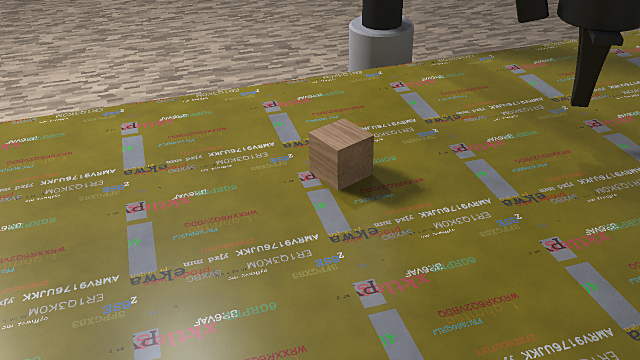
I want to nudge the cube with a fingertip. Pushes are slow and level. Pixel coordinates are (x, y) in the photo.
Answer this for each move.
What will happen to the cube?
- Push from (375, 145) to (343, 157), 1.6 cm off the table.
It slides along with almost no turn.
